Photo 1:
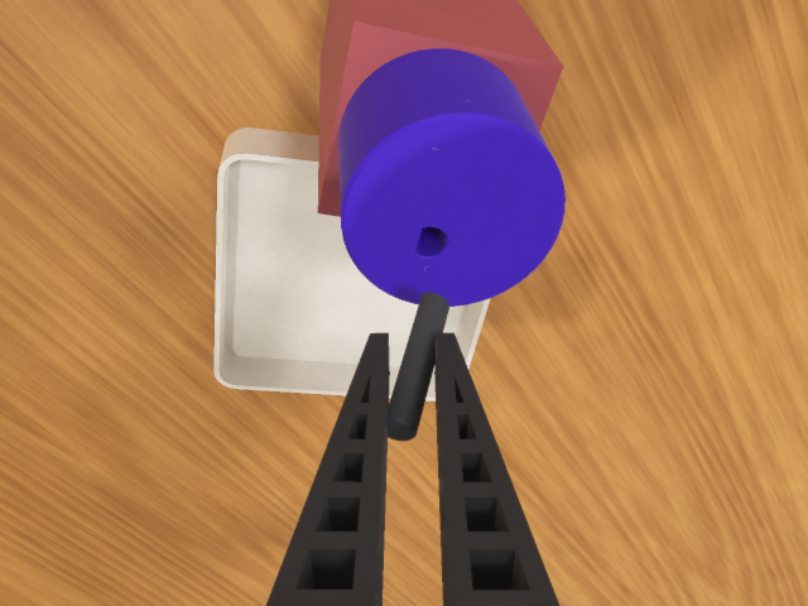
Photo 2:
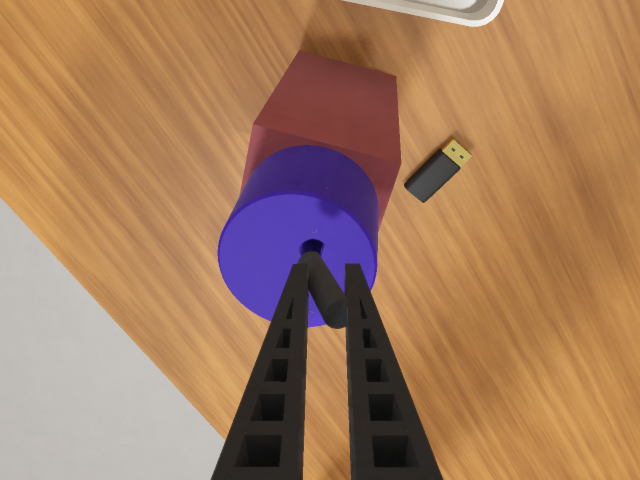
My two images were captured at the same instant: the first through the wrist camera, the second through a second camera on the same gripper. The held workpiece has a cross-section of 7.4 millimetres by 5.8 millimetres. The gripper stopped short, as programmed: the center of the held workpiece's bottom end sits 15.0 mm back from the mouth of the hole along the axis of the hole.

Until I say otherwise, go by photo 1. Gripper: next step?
Tilt the held workpiece's back end 19.9° right and 7.7° closer to the camera, pivoting on its tip. Twist it 13.6° clockwise, as seen from its back end. Move the held workpiece 1.8 mm right and 4.8 mm closer to the camera. Then push it straight in.
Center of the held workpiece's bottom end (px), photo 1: x=432, y=303
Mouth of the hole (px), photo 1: x=429, y=242
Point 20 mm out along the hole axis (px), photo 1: x=440, y=298
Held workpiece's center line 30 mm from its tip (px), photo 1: x=398, y=424
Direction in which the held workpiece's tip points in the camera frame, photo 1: [0.23, -0.74, 0.63]
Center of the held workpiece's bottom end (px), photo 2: x=310, y=263
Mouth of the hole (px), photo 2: x=313, y=251
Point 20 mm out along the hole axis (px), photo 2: x=305, y=289
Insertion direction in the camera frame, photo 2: [0.10, -0.49, 0.86]
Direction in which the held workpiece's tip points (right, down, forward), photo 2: [-0.22, -0.32, 0.92]
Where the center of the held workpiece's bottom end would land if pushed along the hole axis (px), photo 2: x=316, y=236
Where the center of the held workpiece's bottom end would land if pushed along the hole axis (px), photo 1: x=424, y=261
